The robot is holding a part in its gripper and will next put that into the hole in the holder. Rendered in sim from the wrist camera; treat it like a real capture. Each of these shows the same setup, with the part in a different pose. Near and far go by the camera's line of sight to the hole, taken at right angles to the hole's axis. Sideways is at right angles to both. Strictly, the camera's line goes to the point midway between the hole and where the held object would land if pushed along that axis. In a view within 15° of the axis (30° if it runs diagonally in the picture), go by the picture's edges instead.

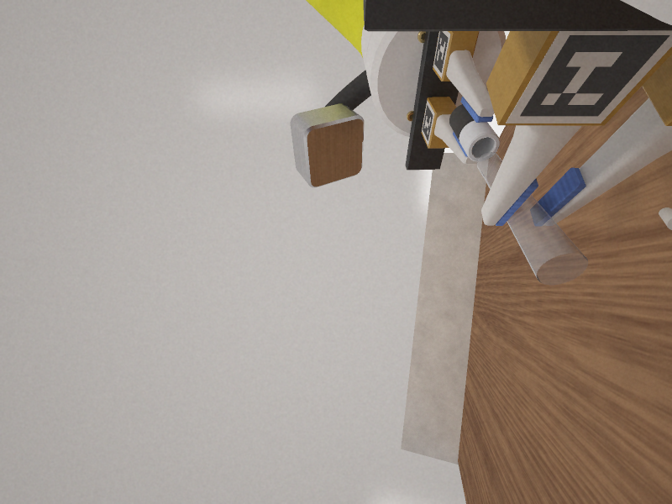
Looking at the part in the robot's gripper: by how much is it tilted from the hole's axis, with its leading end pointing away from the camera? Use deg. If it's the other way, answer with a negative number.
4

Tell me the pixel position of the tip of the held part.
(487, 161)

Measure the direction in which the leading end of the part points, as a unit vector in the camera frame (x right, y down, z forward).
[0.02, -0.69, 0.73]

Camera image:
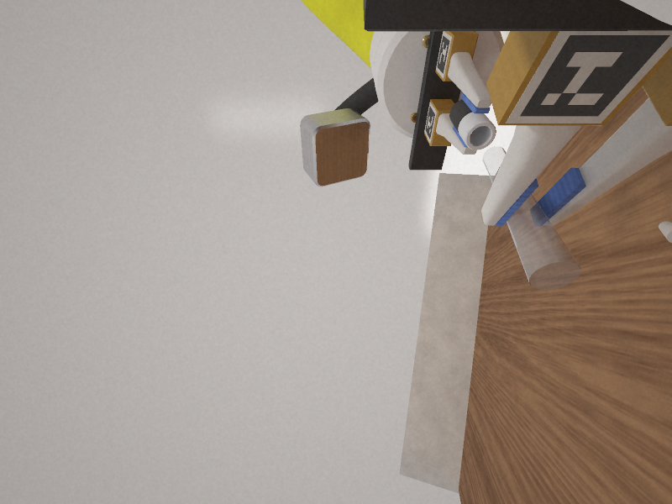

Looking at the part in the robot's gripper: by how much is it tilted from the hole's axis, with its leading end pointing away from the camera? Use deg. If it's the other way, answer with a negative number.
-2

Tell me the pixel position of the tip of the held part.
(493, 155)

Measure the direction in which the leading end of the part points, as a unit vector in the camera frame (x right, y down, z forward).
[0.06, -0.74, 0.67]

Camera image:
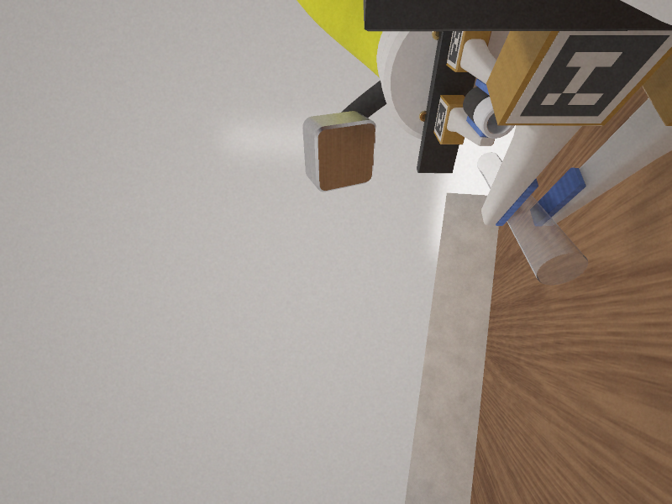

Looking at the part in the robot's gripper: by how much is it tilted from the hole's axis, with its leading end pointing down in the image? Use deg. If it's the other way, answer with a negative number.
-4

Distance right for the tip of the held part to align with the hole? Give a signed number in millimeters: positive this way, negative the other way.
0.5

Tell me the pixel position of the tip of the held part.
(487, 161)

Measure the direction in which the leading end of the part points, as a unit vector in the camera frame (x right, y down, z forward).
[0.02, -0.69, 0.73]

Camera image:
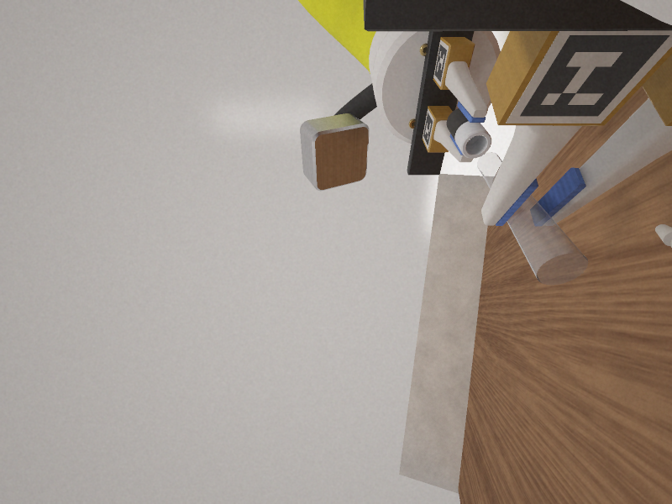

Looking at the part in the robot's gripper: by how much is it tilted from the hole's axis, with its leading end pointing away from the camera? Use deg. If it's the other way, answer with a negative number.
0

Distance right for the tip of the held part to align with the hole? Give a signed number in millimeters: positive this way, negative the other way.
0.0

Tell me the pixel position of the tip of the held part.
(487, 161)

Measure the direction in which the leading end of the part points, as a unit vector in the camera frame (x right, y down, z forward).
[0.02, -0.69, 0.73]

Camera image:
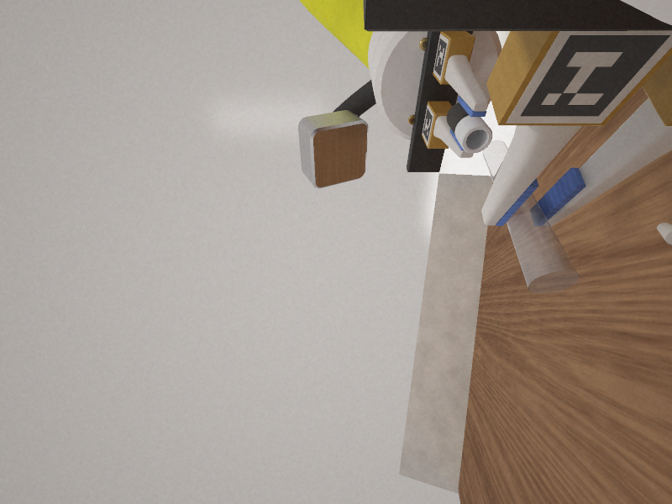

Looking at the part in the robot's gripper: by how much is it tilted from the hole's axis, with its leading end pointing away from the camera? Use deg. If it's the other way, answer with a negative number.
-7

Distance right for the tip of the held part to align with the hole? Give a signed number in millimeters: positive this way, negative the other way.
-2.2

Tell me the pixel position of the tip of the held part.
(493, 149)

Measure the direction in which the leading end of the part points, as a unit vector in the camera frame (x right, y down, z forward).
[0.02, -0.81, 0.59]

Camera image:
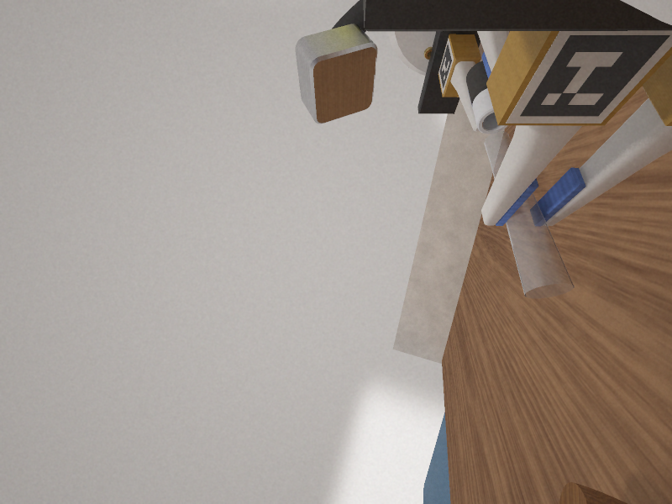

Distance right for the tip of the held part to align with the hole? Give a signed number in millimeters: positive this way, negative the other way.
1.0

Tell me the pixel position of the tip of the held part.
(496, 139)

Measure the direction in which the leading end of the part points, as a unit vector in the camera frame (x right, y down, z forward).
[-0.02, -0.89, 0.46]

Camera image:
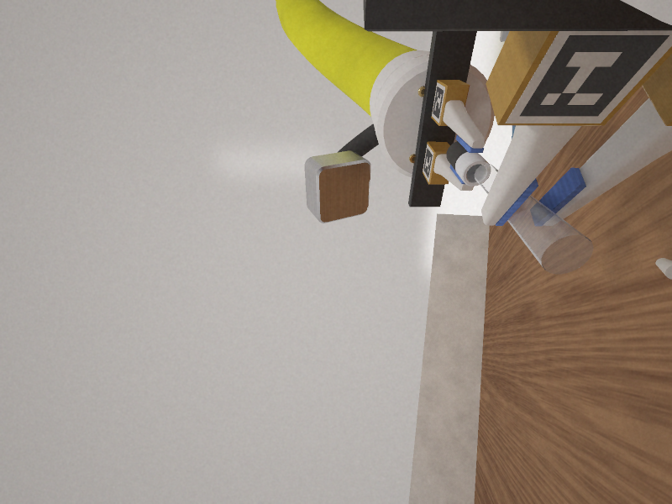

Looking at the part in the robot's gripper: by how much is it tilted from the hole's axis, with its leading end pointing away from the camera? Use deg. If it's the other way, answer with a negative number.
2

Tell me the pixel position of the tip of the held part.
(484, 173)

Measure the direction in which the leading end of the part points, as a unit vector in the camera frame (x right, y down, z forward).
[0.03, -0.56, 0.83]

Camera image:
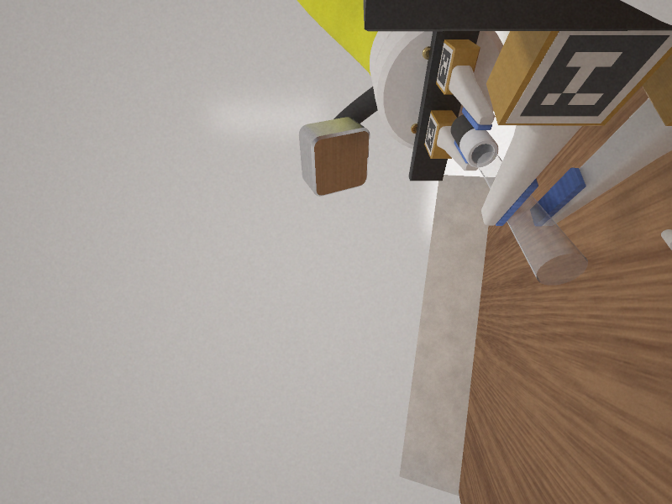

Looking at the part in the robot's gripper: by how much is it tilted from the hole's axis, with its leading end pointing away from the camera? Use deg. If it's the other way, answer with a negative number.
0

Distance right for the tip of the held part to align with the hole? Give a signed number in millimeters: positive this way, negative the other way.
0.0

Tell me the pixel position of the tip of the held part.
(487, 161)

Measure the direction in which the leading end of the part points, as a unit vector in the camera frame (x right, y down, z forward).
[0.02, -0.69, 0.72]
